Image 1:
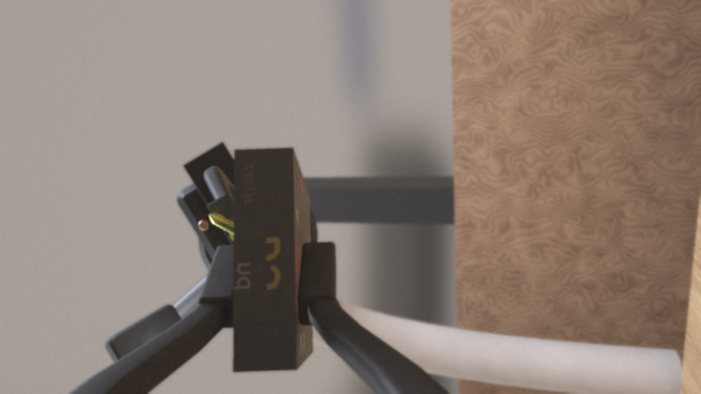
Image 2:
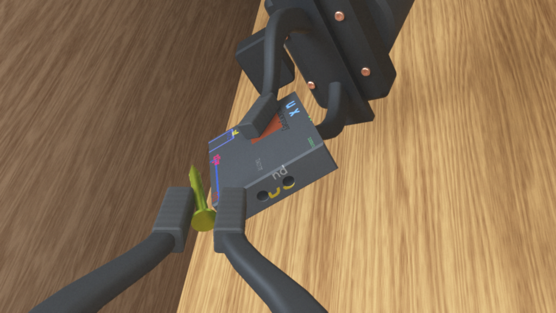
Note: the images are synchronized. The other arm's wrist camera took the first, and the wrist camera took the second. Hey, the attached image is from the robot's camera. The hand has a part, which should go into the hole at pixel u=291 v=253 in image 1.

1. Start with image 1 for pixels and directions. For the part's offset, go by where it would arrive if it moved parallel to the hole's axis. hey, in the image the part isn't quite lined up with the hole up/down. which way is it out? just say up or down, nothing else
up
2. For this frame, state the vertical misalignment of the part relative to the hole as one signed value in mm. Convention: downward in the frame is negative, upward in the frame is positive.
+12.7 mm
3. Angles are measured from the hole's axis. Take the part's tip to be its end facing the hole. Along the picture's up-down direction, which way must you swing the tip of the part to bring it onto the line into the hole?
Downward
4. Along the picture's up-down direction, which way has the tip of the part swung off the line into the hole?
Upward
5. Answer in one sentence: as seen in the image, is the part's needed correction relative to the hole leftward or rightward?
Its needed correction is rightward.
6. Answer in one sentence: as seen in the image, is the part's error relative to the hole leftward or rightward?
Its error is leftward.
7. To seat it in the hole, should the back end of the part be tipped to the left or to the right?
left
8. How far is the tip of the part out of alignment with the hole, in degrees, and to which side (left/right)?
8 degrees, left
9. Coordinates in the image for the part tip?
(209, 214)
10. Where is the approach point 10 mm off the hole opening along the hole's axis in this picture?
(294, 257)
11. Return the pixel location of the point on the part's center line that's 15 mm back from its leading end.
(226, 224)
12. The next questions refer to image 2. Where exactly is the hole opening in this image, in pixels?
(262, 196)
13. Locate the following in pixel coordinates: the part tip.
(192, 165)
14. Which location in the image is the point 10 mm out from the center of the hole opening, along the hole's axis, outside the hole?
(266, 211)
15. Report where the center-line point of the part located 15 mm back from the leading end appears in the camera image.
(198, 191)
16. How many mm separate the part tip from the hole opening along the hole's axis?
1.7 mm
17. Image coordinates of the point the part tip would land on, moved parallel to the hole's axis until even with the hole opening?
(192, 163)
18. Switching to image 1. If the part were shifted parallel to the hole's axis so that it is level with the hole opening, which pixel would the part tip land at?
(208, 213)
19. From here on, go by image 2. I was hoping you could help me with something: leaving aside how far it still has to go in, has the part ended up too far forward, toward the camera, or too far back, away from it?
forward
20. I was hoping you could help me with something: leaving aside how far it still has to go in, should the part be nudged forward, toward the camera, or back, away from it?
back
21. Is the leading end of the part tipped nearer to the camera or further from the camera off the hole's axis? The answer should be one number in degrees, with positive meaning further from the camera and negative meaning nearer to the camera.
-6
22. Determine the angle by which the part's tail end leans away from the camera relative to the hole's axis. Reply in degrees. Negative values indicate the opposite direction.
6
